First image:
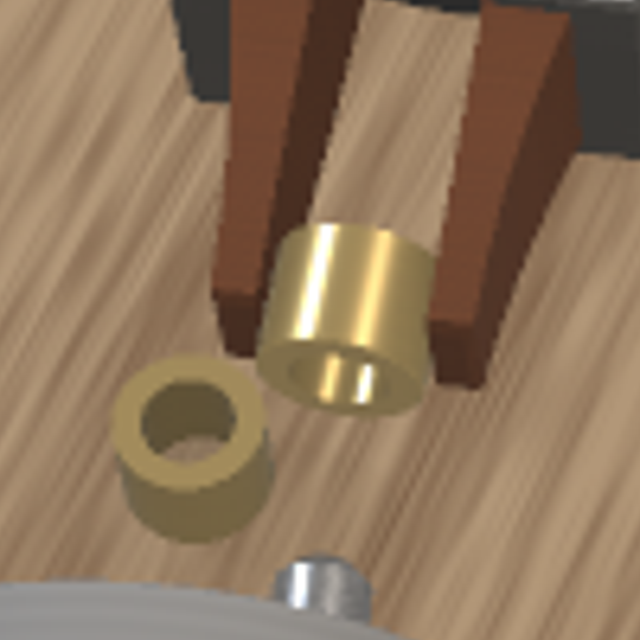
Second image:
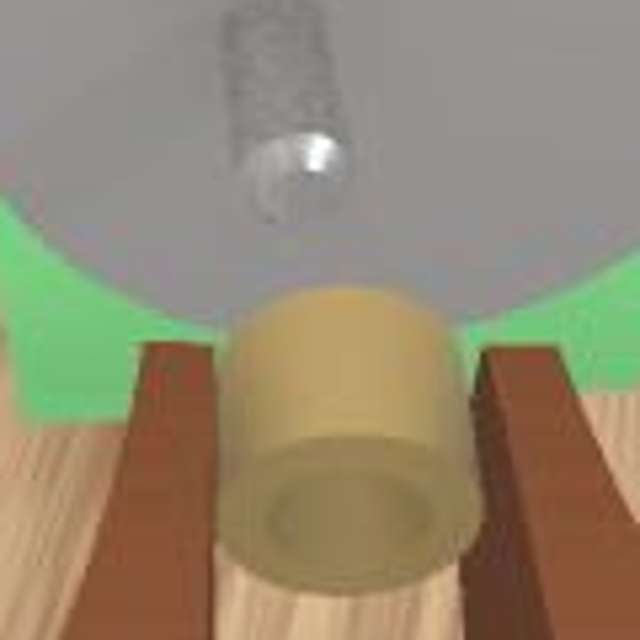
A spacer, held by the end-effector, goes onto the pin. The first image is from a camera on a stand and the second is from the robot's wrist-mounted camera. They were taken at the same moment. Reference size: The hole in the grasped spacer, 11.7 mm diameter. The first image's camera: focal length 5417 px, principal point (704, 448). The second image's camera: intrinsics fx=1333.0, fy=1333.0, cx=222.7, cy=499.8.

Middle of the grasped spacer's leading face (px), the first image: (339, 379)
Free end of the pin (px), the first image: (325, 569)
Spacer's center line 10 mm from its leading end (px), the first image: (356, 298)
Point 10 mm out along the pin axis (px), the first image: (336, 487)
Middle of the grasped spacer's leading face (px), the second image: (339, 374)
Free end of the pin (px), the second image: (297, 197)
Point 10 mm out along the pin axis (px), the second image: (309, 282)
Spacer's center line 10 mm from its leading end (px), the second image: (345, 475)
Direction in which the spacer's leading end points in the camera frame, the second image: [0.01, -0.79, 0.62]
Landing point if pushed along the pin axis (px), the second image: (308, 175)
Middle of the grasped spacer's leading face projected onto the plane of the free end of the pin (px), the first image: (316, 557)
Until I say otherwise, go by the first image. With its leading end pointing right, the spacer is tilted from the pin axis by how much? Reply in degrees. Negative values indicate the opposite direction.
-4
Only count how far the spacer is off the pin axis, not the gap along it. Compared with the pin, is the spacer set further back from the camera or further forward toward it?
Further forward
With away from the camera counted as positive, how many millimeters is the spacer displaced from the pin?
-2 mm
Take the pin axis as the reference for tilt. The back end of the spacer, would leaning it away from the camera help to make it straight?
Yes
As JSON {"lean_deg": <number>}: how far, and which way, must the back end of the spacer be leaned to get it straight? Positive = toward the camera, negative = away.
{"lean_deg": -5}
